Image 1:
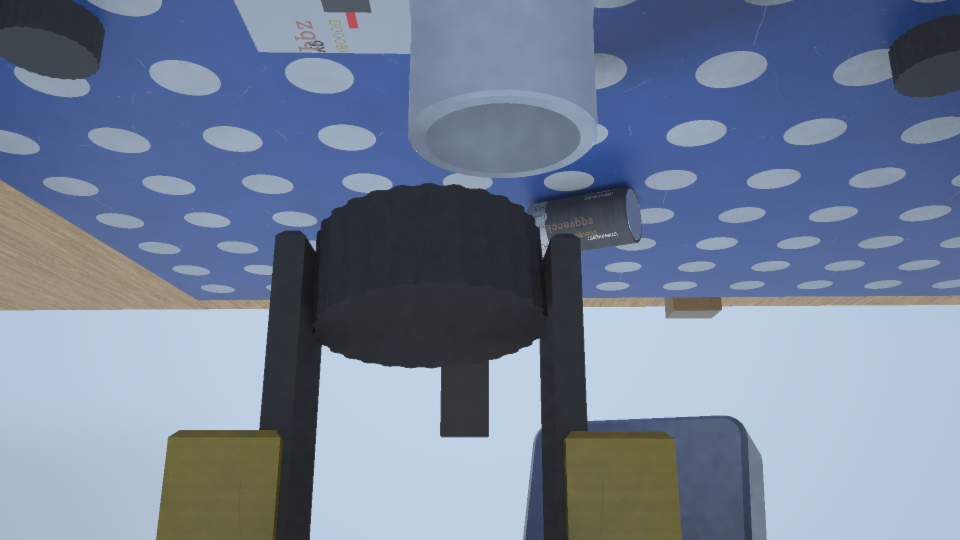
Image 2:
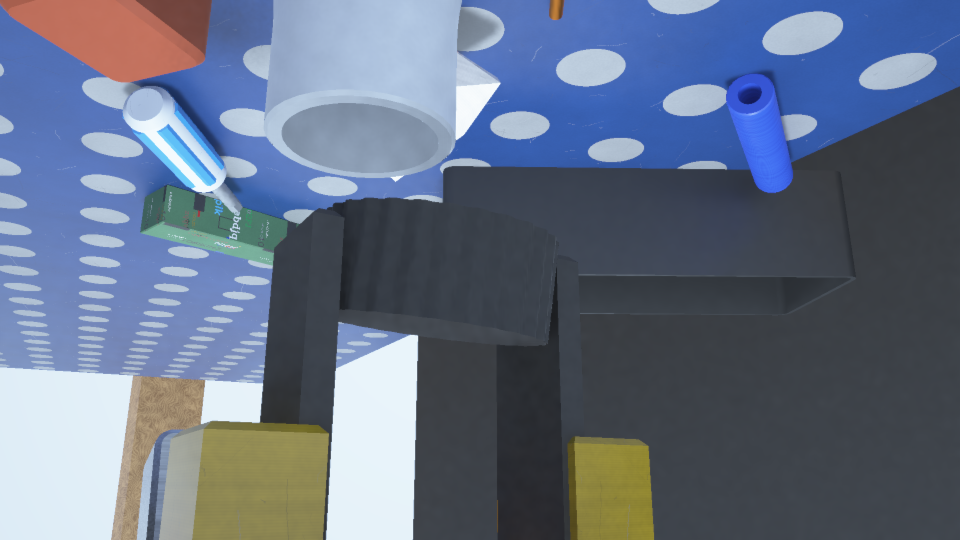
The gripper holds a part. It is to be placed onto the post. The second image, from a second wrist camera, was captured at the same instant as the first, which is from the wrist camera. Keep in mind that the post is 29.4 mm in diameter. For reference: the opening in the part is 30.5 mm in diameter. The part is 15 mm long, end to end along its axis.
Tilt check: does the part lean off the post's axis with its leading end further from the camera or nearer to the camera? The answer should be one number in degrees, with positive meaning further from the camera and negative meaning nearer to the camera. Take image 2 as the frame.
-7
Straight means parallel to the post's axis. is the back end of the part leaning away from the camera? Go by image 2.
yes
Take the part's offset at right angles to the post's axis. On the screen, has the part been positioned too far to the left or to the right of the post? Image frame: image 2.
It has been positioned too far to the right.
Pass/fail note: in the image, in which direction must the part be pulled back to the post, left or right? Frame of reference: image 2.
Left
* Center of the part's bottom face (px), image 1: x=429, y=242
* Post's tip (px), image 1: x=502, y=141
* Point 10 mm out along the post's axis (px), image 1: x=503, y=201
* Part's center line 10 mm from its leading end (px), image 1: x=430, y=301
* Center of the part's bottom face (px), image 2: x=443, y=231
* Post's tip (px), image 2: x=361, y=141
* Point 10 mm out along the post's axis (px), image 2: x=358, y=201
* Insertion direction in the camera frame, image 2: [0.00, -0.96, 0.28]
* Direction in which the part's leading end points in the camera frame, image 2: [0.13, -0.98, 0.17]
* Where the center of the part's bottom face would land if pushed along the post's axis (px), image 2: x=444, y=142
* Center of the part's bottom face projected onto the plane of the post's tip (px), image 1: x=431, y=158
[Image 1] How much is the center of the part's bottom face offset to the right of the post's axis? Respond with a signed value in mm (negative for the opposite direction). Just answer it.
-11.3
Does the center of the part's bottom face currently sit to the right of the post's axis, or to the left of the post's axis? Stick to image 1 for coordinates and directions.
Left
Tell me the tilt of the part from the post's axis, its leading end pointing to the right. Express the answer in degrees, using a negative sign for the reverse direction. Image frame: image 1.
-3
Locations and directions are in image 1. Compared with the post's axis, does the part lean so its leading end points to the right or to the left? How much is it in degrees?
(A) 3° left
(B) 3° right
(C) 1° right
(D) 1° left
A
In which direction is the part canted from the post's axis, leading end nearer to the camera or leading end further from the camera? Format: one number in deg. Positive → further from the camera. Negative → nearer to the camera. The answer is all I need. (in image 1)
9
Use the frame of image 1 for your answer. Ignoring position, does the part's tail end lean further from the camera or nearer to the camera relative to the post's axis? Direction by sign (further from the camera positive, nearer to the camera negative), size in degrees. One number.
-9
